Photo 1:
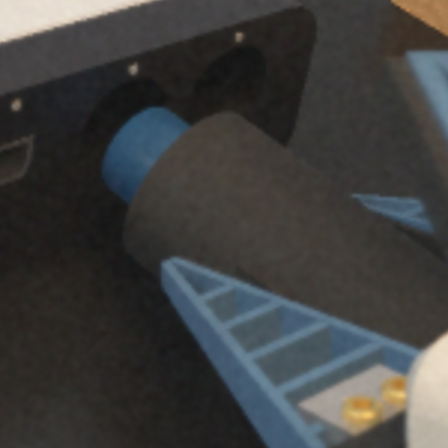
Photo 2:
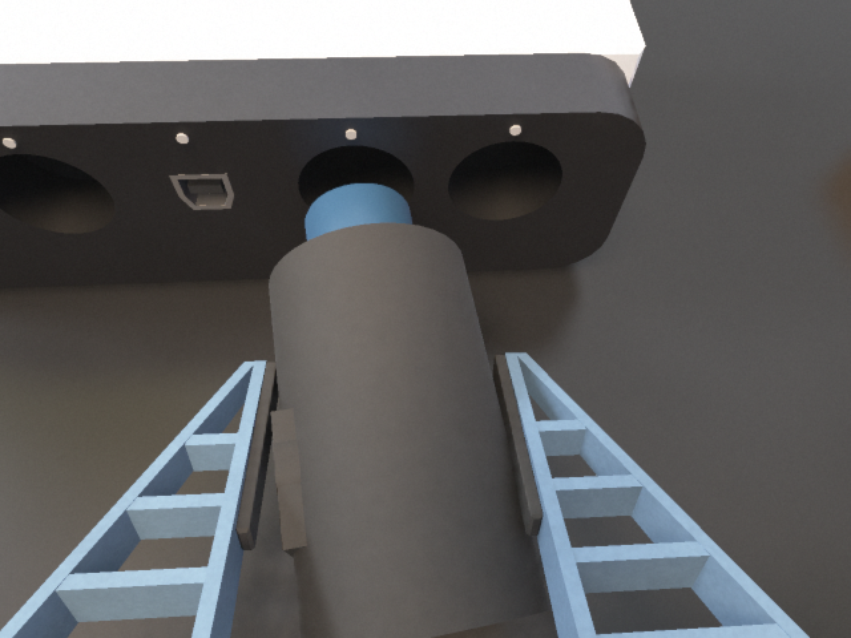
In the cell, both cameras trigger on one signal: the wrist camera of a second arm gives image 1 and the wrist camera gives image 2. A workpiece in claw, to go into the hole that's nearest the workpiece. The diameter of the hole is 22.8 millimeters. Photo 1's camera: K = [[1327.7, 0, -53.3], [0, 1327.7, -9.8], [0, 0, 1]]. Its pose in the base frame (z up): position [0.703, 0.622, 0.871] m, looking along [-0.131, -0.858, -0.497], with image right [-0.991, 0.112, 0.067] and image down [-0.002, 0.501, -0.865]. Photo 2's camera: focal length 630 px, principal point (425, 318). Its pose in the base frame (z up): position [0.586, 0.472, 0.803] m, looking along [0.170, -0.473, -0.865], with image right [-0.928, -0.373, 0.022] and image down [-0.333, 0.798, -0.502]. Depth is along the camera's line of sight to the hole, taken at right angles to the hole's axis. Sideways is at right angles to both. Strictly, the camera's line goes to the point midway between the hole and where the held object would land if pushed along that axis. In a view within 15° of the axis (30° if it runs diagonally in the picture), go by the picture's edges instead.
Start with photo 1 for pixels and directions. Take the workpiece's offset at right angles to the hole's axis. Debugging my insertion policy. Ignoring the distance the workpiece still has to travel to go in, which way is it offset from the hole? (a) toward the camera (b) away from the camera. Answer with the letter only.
b
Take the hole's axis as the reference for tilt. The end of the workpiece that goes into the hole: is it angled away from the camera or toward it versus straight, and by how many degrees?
Toward the camera, 8.3°
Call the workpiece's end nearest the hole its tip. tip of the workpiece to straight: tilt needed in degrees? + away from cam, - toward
+8.3°
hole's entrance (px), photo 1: (123, 124)
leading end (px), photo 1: (135, 146)
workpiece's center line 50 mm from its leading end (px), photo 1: (323, 294)
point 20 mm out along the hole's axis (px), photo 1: (185, 176)
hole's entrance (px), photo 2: (356, 188)
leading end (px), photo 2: (357, 215)
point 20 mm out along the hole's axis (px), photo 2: (357, 271)
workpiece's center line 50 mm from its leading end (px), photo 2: (399, 464)
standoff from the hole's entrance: 4.7 mm
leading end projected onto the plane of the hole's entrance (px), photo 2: (357, 196)
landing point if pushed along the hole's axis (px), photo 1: (121, 134)
